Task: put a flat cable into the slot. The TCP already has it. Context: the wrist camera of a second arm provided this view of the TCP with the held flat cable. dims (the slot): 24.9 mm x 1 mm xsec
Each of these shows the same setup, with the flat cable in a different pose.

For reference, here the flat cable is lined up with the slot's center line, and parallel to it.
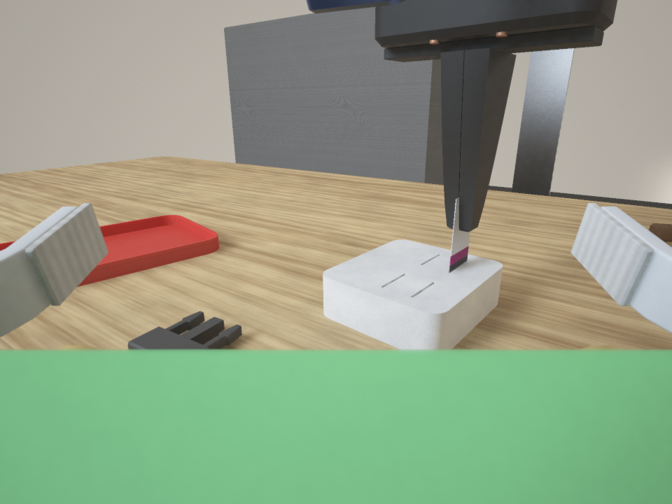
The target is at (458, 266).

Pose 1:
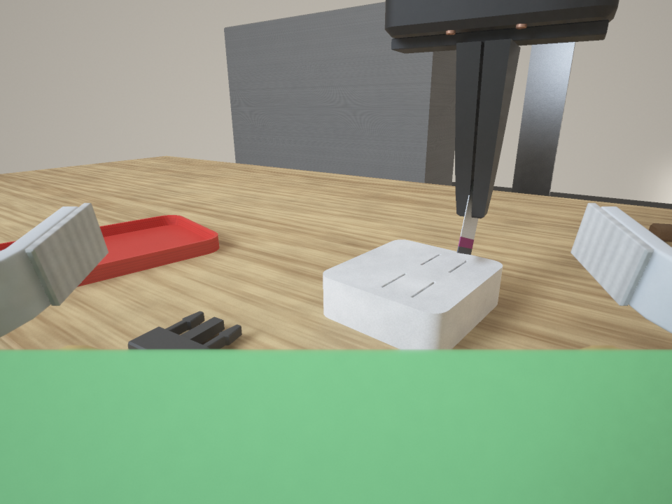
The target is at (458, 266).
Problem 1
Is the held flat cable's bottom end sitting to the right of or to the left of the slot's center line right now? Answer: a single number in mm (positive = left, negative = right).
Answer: -2.6

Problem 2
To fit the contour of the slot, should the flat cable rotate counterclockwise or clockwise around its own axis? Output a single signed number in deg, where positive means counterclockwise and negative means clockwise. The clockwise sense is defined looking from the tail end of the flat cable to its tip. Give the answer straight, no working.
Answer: -2

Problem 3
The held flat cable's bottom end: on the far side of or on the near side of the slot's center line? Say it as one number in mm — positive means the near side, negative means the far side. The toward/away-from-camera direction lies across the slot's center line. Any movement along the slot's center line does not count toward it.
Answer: -5.0

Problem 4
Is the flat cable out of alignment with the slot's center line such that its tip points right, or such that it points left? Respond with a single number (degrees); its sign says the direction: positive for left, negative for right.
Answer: 6

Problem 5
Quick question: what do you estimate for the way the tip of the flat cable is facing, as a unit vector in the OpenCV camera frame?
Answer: [-0.19, 0.98, 0.05]

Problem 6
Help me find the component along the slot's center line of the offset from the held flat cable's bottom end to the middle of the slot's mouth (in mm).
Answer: 6.7 mm

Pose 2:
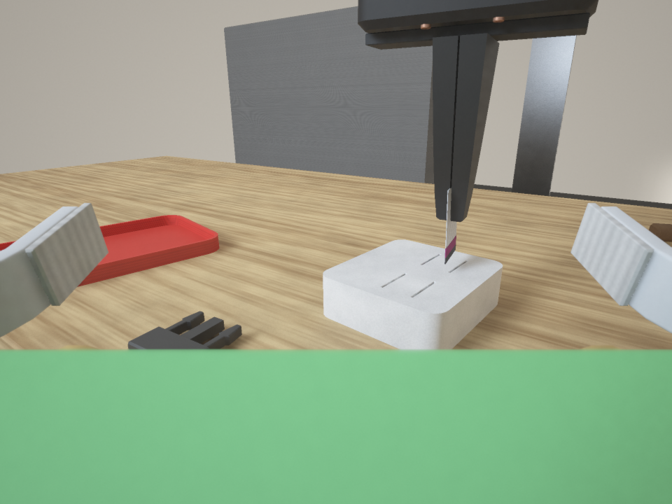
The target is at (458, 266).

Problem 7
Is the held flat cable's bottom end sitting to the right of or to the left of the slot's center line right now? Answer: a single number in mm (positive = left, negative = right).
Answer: 5.3

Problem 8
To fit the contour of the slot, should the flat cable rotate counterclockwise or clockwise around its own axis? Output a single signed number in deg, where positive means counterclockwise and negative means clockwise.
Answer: -12

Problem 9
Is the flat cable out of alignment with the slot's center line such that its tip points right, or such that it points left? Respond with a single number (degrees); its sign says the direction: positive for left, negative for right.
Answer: -2

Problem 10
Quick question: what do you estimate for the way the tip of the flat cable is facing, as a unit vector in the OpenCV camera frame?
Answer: [0.06, 0.93, 0.36]

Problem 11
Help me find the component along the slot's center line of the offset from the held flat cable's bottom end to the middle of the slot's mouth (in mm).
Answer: 6.3 mm

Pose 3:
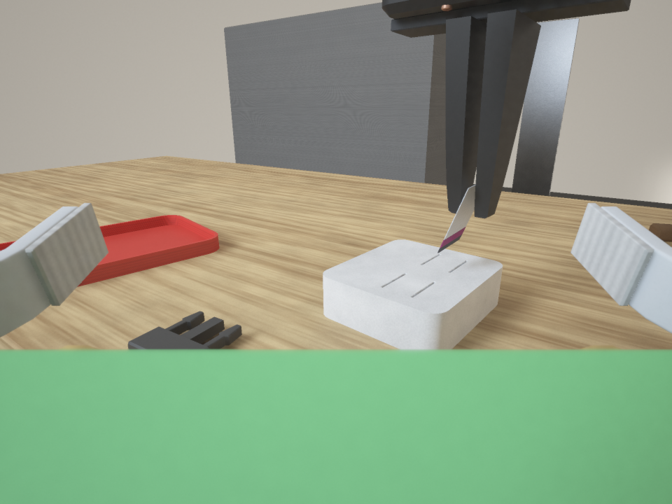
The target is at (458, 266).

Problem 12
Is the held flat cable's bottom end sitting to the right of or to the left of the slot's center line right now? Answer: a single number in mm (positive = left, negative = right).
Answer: 6.7

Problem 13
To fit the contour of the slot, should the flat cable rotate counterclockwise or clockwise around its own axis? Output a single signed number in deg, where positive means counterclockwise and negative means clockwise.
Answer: 3

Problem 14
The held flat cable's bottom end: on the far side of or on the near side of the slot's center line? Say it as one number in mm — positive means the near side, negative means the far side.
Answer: 5.7

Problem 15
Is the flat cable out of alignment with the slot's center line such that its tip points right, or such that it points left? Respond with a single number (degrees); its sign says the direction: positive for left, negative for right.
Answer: 17

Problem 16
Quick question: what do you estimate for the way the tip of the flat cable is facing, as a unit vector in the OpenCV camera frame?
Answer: [-0.20, 0.76, 0.62]

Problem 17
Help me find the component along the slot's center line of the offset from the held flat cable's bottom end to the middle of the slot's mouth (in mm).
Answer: 14.6 mm

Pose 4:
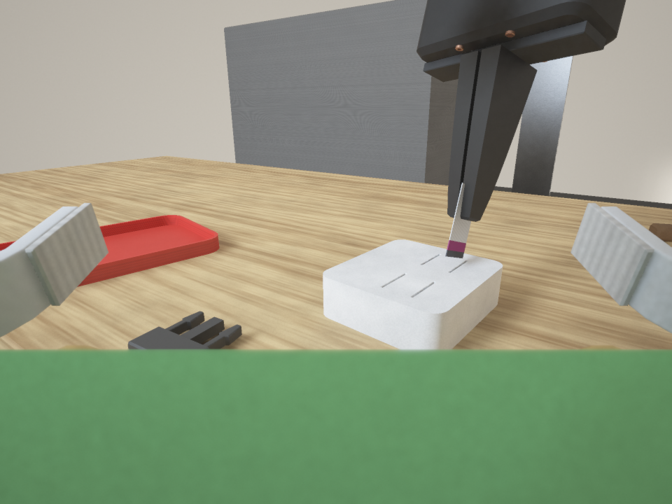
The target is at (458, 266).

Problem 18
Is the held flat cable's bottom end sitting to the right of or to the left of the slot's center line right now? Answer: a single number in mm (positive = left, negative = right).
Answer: 2.9

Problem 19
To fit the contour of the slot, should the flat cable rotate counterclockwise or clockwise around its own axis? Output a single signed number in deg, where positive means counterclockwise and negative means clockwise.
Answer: 2

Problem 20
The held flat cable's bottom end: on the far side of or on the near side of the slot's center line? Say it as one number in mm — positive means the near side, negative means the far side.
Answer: -1.2

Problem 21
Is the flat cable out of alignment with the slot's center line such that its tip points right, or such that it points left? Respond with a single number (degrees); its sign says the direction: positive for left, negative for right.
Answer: 7

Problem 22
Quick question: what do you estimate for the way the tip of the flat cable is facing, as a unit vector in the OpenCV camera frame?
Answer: [-0.20, 0.98, 0.08]

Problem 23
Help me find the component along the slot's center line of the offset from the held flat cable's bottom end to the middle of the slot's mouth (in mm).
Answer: 5.1 mm

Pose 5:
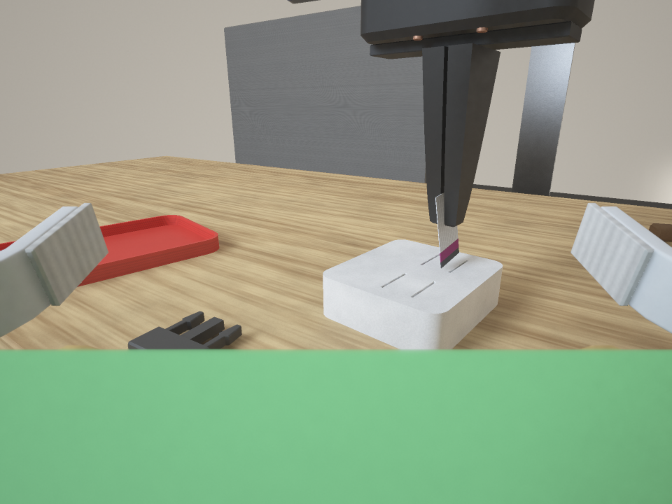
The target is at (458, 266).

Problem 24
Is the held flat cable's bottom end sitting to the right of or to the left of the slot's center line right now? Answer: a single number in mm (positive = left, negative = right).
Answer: 5.2

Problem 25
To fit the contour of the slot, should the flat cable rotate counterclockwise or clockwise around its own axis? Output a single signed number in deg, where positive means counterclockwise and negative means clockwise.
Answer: 0

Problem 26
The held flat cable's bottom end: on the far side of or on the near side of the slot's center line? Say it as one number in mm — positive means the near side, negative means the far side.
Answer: -1.9

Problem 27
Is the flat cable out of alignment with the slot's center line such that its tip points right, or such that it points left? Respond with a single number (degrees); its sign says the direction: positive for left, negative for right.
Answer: -8

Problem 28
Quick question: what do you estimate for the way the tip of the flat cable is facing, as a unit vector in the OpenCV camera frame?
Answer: [0.16, 0.92, 0.36]

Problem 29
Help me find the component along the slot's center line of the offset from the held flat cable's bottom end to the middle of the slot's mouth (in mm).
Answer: 2.7 mm
